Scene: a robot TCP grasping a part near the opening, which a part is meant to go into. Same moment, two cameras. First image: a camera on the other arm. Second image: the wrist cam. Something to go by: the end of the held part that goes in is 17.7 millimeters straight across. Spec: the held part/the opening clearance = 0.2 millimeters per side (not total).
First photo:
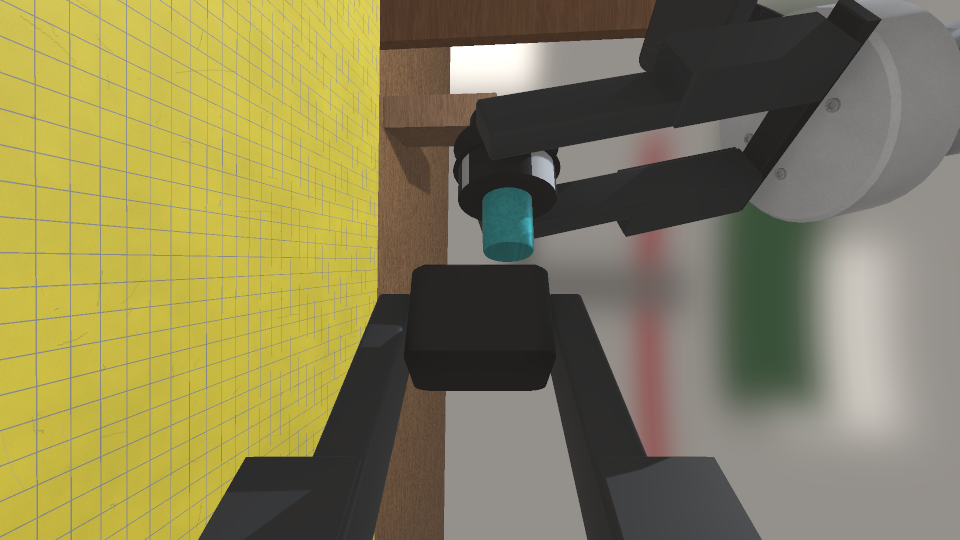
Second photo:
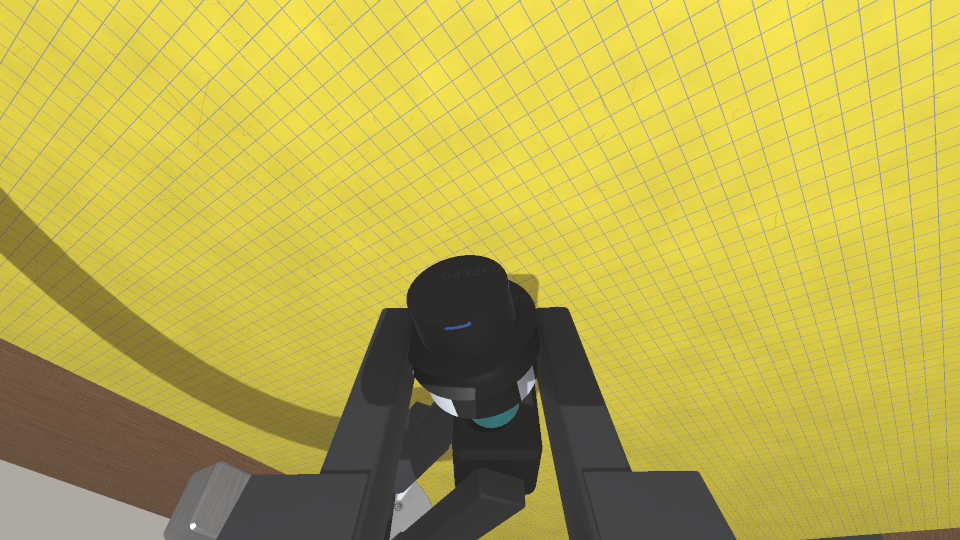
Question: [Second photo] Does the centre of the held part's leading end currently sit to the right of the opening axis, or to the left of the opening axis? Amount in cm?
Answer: 0.2 cm right
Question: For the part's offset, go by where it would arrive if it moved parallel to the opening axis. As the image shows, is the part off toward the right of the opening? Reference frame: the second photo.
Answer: Yes
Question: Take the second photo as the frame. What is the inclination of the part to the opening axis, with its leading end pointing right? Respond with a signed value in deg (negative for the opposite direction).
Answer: 12
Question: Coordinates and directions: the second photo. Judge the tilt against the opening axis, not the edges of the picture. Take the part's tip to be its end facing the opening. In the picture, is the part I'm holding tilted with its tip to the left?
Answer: No
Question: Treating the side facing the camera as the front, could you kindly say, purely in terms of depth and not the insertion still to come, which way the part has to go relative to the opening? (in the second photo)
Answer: Toward the back
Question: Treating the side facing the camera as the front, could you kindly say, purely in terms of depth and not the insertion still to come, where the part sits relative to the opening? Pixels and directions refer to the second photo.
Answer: In front of it
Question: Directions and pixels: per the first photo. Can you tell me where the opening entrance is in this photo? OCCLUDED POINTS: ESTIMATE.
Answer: x=488, y=283
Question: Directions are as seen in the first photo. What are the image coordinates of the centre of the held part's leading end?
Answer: x=508, y=252
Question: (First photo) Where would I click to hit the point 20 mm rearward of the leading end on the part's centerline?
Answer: x=507, y=201
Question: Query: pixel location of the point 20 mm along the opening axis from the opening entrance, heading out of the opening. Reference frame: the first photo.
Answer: x=488, y=234
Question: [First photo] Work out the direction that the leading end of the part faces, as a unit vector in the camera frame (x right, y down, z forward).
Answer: [0.00, 0.93, -0.38]
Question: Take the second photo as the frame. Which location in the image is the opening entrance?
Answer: x=488, y=410
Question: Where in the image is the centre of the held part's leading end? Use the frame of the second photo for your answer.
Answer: x=493, y=405
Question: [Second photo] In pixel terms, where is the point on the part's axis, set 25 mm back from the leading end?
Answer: x=479, y=359
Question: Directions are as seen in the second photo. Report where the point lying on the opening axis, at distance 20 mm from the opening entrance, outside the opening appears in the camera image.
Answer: x=488, y=377
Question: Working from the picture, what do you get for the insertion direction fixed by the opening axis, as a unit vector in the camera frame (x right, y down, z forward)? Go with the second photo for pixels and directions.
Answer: [0.00, 0.77, 0.63]
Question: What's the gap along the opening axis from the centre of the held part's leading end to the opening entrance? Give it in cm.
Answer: 1.4 cm
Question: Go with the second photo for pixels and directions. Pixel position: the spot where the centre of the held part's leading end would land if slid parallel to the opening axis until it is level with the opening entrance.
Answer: x=492, y=427
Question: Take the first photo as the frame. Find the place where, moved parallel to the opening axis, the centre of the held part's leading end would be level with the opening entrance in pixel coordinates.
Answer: x=510, y=285
